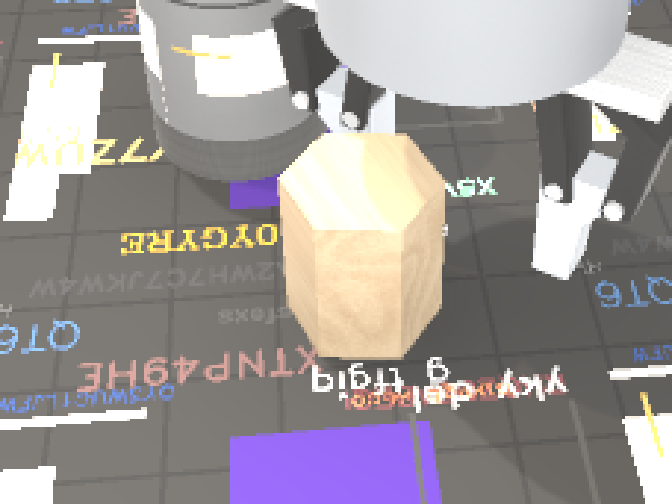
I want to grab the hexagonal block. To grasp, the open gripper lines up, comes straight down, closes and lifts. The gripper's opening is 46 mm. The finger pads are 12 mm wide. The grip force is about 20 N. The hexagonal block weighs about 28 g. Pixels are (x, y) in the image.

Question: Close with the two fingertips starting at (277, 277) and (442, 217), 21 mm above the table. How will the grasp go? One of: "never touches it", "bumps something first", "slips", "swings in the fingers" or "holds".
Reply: holds
